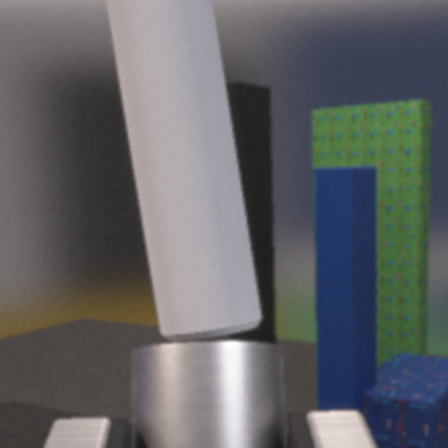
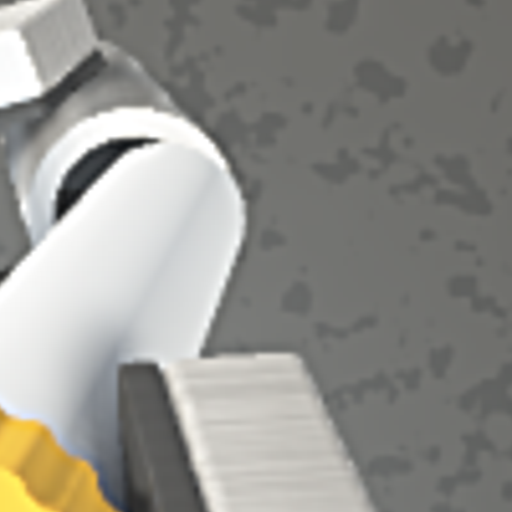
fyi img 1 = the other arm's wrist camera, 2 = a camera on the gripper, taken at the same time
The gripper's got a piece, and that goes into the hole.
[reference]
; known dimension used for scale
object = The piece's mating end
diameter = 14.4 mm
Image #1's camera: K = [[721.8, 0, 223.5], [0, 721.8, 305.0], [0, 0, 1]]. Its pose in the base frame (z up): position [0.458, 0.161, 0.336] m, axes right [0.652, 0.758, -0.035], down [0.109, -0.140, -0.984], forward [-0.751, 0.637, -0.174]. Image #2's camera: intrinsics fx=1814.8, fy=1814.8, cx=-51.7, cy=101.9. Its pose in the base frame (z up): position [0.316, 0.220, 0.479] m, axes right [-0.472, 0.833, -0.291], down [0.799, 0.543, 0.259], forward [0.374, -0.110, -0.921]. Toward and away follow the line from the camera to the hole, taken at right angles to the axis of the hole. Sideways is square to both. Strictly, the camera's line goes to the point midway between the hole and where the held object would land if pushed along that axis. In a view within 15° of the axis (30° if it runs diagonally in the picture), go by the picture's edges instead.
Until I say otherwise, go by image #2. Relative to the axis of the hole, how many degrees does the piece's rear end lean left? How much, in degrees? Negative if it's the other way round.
+11
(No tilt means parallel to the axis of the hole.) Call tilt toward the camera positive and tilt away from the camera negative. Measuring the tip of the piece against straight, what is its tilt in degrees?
-10°
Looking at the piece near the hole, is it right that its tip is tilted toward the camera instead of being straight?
No
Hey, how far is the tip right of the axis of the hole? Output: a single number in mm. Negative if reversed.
+3
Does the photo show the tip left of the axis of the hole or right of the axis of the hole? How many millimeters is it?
Right, 3 mm
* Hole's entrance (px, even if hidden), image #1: [207, 350]
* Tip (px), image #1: [212, 332]
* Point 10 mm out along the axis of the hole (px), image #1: [205, 278]
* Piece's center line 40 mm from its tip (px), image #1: [166, 47]
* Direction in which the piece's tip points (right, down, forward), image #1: [0.16, 0.99, 0.06]
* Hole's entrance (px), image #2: [132, 212]
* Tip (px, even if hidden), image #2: [169, 215]
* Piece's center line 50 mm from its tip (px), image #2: [91, 340]
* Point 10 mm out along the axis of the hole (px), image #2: [145, 236]
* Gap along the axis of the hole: 3 mm
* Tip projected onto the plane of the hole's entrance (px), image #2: [165, 208]
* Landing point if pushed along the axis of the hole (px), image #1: [212, 352]
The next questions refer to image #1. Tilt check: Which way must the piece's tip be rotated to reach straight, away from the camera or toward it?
The tip must be rotated 13° toward the camera.
